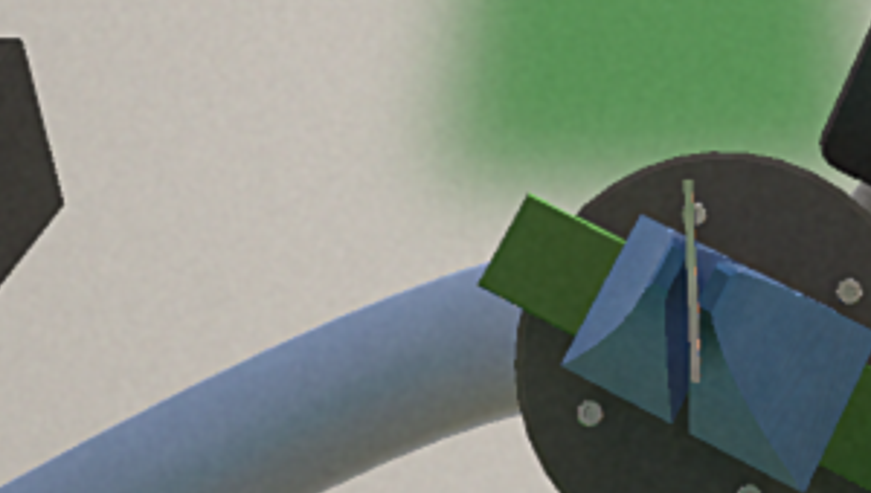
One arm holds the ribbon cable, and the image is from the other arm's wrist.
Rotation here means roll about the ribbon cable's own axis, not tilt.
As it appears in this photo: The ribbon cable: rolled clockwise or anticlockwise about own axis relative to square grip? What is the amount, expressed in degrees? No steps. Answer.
29.2 degrees anticlockwise
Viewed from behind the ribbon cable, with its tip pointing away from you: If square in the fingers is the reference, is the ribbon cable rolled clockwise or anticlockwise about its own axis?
Clockwise
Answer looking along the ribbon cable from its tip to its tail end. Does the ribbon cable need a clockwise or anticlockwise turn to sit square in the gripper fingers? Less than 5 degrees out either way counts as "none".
Clockwise
